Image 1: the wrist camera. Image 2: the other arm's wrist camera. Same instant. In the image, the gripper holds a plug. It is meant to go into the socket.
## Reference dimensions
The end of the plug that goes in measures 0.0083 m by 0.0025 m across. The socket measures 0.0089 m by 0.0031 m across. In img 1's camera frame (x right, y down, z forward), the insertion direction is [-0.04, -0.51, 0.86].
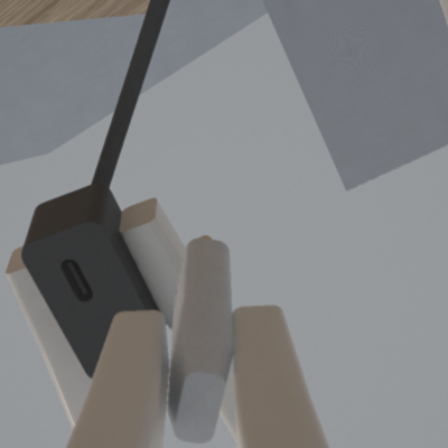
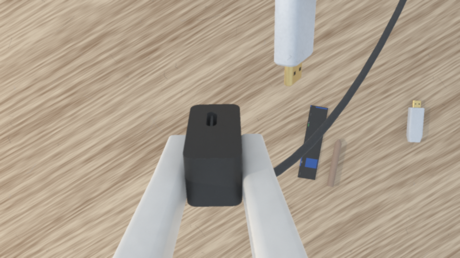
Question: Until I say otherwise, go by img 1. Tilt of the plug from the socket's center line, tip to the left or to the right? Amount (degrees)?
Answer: right, 1.3 degrees

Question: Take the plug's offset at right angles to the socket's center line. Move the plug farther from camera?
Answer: Yes

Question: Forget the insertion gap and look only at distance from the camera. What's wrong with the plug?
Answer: Too close to the camera.

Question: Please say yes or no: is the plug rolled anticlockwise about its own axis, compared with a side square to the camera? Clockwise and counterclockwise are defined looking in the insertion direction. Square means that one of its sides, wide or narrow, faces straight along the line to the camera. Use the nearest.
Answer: no

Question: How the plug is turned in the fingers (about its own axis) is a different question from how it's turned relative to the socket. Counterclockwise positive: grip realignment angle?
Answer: +13.8°

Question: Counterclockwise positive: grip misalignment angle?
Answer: -13.8°

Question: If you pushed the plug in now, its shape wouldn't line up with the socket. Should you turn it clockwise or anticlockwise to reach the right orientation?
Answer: Turn it anticlockwise.

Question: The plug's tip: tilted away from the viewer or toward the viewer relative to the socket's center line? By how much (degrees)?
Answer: away, 0.3 degrees
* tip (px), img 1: [202, 257]
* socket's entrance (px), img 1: [77, 280]
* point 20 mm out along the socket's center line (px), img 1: [64, 343]
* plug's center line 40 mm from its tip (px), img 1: [199, 407]
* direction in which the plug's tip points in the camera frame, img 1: [-0.02, -0.50, 0.86]
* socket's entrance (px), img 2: [211, 118]
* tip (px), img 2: [292, 81]
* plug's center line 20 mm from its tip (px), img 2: [295, 11]
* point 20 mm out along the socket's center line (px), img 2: [208, 55]
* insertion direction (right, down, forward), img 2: [0.02, 0.86, 0.50]
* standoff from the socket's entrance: 11.1 mm
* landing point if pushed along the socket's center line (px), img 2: [290, 114]
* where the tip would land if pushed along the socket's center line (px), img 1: [201, 227]

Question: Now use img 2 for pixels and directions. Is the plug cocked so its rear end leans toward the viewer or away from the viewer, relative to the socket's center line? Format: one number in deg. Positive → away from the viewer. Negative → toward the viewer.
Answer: 0.8

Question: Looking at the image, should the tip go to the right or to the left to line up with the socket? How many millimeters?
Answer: left, 23.7 mm

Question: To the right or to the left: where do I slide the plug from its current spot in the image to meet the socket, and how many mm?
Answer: To the left, 23.7 mm

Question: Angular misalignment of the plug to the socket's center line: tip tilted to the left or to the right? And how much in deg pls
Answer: right, 1.1 degrees
